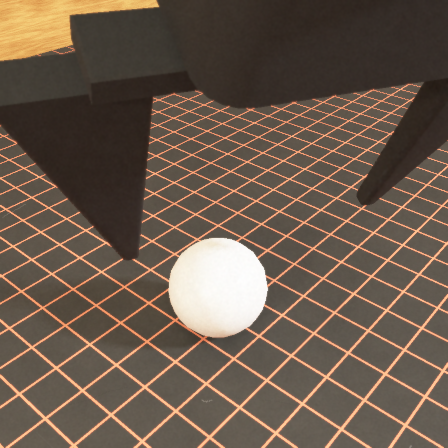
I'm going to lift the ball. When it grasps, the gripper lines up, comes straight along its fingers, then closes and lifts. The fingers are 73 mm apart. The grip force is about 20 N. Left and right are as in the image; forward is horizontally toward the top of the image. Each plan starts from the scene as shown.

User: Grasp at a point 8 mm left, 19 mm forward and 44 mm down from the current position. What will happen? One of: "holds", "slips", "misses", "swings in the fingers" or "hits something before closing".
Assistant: holds

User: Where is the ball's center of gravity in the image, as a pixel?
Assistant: [217, 287]

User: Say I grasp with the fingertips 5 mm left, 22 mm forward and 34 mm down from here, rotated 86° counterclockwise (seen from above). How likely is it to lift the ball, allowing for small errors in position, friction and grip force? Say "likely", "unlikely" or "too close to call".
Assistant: unlikely

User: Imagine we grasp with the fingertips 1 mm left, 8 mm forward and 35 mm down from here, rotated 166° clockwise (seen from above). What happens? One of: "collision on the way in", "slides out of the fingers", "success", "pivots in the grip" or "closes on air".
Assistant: slides out of the fingers

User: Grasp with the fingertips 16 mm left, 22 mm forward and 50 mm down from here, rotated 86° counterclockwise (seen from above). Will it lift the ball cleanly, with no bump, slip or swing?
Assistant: Yes

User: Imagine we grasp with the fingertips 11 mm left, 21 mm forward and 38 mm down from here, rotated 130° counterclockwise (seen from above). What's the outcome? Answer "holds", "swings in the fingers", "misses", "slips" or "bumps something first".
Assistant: holds
